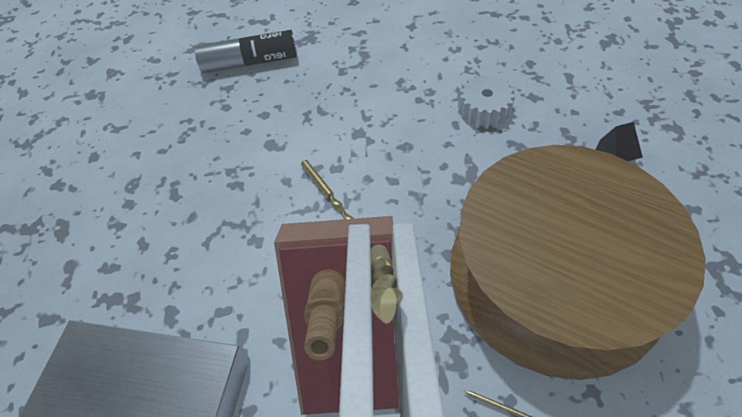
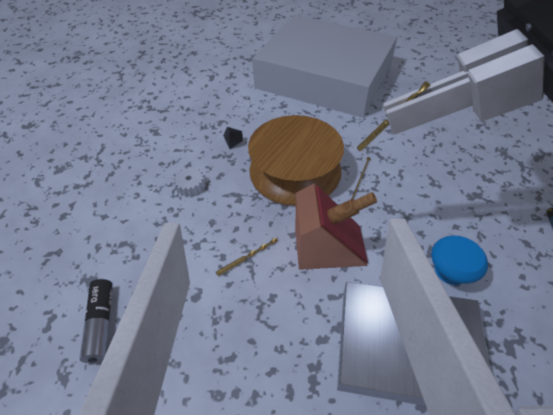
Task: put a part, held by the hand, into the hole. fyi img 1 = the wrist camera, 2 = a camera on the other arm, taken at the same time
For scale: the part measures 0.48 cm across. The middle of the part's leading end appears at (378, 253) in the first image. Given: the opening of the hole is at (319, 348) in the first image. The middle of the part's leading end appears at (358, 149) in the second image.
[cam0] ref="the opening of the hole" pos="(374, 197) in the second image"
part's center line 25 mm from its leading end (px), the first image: (380, 265)
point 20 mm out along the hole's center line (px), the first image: (312, 393)
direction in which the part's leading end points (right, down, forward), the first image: [0.00, -0.02, 1.00]
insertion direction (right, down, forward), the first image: [-0.01, -0.35, 0.94]
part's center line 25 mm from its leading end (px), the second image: (382, 126)
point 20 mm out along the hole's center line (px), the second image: (398, 186)
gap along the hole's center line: 0.81 cm
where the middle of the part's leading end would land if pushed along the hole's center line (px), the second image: (349, 154)
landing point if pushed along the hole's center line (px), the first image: (378, 241)
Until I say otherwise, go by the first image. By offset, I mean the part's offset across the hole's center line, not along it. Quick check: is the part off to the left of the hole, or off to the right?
It's off to the right.
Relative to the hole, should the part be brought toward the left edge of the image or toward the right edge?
It should be brought toward the left edge.
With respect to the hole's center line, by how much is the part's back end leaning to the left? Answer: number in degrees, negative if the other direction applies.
2
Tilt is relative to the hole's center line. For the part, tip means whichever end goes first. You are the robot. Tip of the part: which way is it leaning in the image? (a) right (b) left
a
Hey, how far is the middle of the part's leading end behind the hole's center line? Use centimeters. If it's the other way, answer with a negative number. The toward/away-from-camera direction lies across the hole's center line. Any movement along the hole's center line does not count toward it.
-3.71
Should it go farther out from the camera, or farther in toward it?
Farther out from the camera, 37.1 mm.
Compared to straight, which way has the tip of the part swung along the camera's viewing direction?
Away from the camera
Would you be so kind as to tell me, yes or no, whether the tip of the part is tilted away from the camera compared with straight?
Yes
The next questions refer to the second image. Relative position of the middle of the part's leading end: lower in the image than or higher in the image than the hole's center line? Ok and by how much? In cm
3.84 cm higher
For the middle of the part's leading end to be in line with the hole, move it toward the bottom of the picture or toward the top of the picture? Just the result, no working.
down
